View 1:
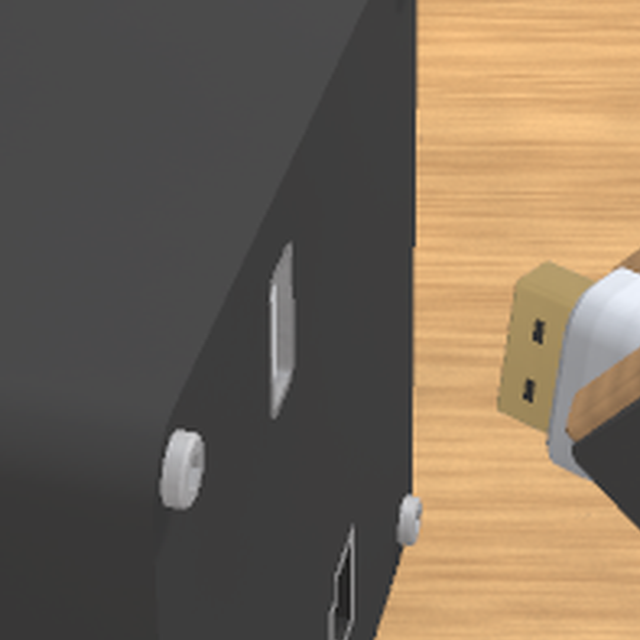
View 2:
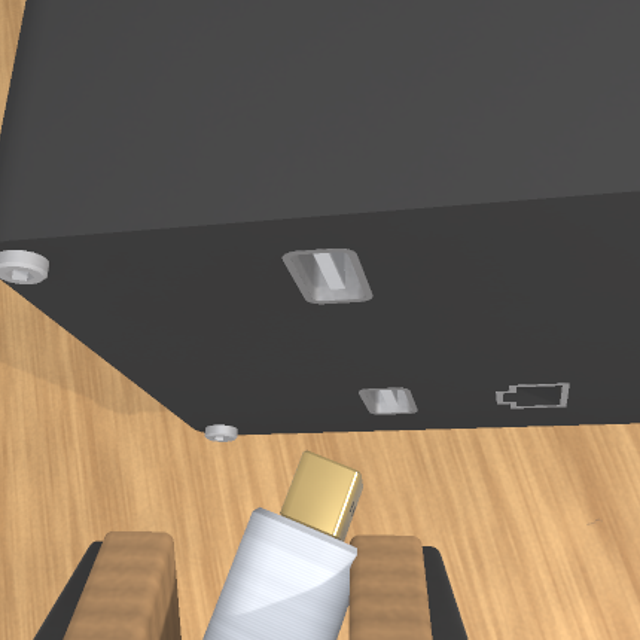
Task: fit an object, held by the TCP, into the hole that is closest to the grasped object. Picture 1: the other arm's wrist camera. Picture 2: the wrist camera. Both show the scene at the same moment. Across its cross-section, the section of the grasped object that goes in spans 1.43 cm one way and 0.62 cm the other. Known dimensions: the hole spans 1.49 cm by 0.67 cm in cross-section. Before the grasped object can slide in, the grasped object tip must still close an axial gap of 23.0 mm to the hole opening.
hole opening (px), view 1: x=281, y=330
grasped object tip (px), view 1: x=521, y=335
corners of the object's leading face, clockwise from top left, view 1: x=514, y=280, x=548, y=257, x=527, y=388, x=494, y=413
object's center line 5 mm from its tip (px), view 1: x=567, y=356
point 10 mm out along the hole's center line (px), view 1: x=382, y=347
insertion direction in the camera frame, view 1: [-0.95, -0.10, 0.30]
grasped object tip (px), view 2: x=335, y=468
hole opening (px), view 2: x=329, y=277
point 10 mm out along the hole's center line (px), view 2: x=329, y=358
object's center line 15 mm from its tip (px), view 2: x=283, y=612
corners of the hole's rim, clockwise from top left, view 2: x=288, y=255, x=347, y=251, x=366, y=298, x=314, y=301
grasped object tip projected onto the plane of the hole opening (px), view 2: x=335, y=267
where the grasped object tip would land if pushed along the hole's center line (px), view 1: x=284, y=298
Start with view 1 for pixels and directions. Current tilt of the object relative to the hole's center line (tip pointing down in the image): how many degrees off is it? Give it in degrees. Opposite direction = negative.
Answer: -14
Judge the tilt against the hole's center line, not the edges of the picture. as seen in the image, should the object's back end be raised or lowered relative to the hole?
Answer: it should be raised.
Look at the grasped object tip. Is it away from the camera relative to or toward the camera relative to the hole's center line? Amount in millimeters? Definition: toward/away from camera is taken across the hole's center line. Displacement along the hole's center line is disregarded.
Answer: toward, 1 mm
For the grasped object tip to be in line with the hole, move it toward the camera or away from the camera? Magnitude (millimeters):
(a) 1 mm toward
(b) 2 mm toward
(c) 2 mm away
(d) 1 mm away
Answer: d
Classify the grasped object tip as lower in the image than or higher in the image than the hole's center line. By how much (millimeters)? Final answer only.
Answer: higher, 3 mm
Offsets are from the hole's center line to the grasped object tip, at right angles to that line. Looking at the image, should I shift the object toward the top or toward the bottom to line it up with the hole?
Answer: Shift it toward the bottom of the image.
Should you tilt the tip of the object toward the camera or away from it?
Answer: toward
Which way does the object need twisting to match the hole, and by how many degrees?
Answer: Counterclockwise, 9°
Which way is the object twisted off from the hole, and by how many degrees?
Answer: Clockwise, 9°
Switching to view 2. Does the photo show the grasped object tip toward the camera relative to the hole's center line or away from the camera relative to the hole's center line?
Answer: toward
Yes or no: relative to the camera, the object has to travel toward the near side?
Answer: No
